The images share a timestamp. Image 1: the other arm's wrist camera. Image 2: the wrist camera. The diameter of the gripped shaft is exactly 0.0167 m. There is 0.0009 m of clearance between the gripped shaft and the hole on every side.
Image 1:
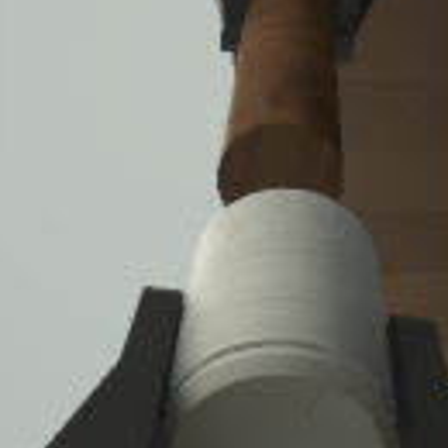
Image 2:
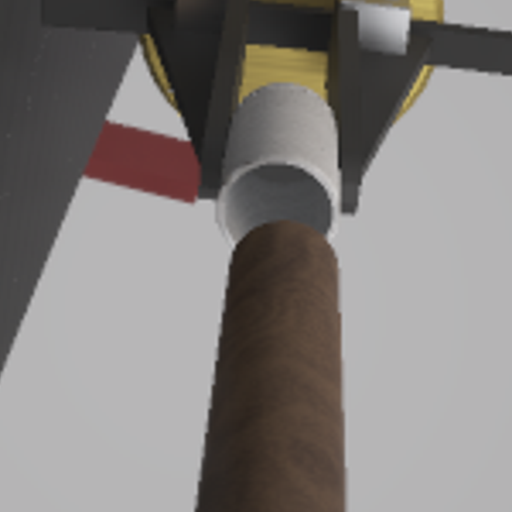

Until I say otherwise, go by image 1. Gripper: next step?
Move the gripped shaft 1.2 mm to the right and 1.9 mm further from the camera. Then slide it straight in.
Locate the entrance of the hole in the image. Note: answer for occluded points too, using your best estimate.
(285, 272)
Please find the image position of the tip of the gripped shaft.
(280, 180)
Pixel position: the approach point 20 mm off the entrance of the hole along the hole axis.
(288, 202)
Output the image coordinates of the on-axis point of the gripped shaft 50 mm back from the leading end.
(286, 61)
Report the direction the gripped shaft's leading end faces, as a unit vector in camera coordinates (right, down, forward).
[-0.08, 0.32, -0.94]
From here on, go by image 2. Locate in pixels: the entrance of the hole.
(278, 213)
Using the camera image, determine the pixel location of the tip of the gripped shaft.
(283, 270)
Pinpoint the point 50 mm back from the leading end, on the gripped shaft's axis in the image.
(273, 470)
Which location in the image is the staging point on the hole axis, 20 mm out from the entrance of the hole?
(274, 270)
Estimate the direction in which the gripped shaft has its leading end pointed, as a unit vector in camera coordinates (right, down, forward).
[0.07, -0.49, 0.87]
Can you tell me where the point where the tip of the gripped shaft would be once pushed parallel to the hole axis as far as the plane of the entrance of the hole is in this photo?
(287, 205)
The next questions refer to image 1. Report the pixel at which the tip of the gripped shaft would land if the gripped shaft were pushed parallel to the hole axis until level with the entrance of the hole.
(275, 257)
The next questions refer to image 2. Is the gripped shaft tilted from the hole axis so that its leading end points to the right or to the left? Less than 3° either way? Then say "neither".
neither
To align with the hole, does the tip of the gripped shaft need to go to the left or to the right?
Left
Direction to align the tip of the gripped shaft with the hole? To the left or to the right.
Left
